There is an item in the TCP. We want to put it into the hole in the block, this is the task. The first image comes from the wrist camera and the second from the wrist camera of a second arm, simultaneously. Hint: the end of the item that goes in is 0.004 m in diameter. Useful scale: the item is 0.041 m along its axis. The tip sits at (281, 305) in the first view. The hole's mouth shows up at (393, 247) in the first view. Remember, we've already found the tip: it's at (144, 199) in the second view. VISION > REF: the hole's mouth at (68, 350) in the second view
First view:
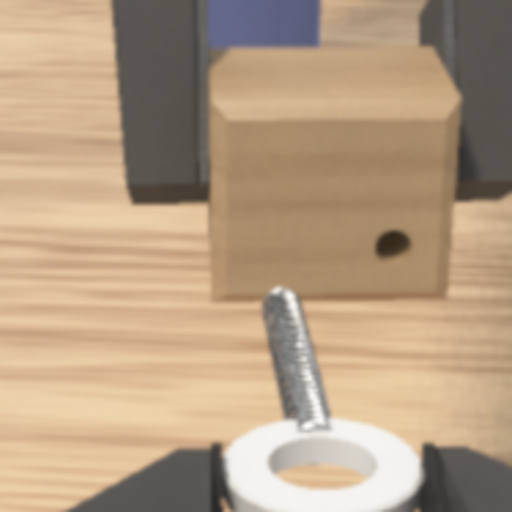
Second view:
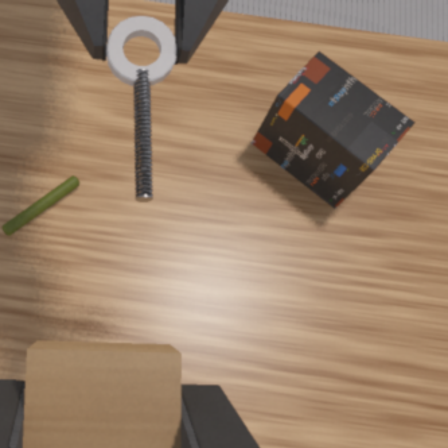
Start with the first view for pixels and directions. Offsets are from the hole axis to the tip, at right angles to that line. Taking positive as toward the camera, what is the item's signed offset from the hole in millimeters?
+10.9 mm

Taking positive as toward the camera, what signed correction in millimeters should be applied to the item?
-10.9 mm

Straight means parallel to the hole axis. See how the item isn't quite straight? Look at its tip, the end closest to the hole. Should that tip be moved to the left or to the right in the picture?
Right

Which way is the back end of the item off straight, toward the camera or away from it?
Toward the camera, by 1.6°.

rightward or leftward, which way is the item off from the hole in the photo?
leftward
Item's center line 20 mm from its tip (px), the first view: (303, 397)
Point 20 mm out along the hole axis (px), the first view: (417, 320)
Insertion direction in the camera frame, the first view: [-0.02, -0.40, 0.91]
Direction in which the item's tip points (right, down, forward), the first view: [-0.06, -0.37, 0.93]
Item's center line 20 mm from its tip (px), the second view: (142, 110)
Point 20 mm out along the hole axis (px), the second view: (71, 260)
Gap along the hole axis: 31.8 mm
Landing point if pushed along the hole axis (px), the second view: (142, 348)
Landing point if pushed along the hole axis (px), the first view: (264, 189)

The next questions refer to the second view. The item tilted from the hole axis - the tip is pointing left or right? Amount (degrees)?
1.8° right

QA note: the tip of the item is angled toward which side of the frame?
Right

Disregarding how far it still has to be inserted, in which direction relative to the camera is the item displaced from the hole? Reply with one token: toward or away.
toward

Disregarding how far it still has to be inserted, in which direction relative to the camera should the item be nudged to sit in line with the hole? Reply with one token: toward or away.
away
